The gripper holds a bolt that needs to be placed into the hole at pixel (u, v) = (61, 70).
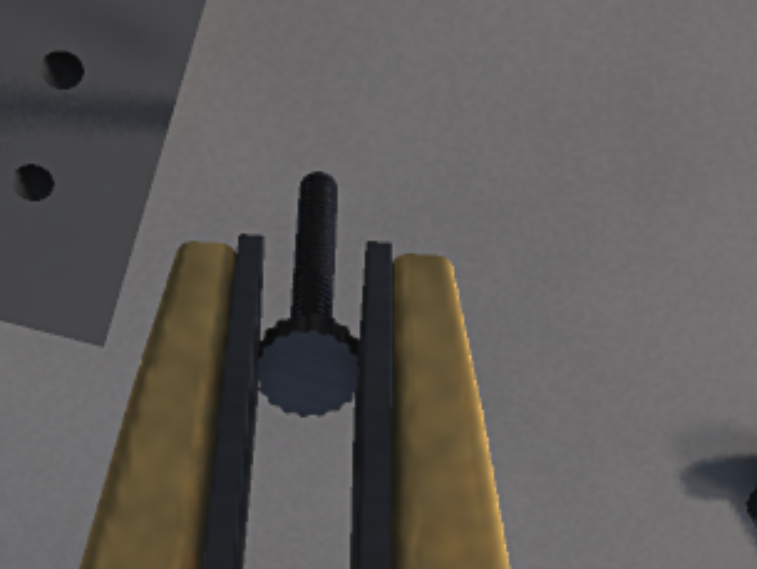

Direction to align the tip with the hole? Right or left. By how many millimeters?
Left, 21.0 mm
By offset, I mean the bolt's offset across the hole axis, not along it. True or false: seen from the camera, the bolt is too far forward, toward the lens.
False
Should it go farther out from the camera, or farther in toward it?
Farther in toward the camera, 1.2 mm.
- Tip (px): (318, 187)
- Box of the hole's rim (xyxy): [39, 50, 83, 89]
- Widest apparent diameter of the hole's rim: 45 px
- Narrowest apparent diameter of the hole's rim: 39 px
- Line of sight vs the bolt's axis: 31.4 degrees
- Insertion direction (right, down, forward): [0.08, -0.54, 0.84]
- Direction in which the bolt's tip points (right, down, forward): [0.08, -0.54, 0.84]
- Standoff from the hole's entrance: 9.4 mm
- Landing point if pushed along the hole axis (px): (322, 125)
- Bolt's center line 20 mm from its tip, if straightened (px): (310, 339)
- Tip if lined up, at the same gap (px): (46, 129)
